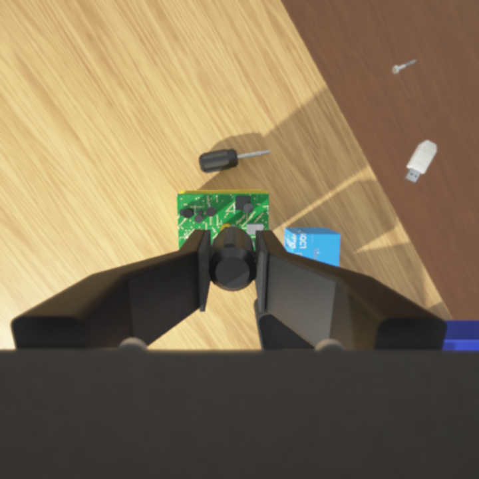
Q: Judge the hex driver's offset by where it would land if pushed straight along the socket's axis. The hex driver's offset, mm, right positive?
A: 4.5 mm
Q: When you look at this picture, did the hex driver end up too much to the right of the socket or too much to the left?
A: right
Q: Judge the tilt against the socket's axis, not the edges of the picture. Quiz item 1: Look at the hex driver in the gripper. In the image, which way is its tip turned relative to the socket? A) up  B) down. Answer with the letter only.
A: A
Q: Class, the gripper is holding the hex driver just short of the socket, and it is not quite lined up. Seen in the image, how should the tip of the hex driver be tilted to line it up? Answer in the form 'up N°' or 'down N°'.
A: down 6°
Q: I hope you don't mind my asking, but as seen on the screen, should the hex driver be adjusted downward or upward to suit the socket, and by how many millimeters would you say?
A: Downward, 3.1 mm
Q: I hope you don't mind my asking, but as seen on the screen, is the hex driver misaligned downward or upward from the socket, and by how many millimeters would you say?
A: Upward, 3.1 mm
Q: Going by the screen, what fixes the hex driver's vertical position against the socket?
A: Bring it lower
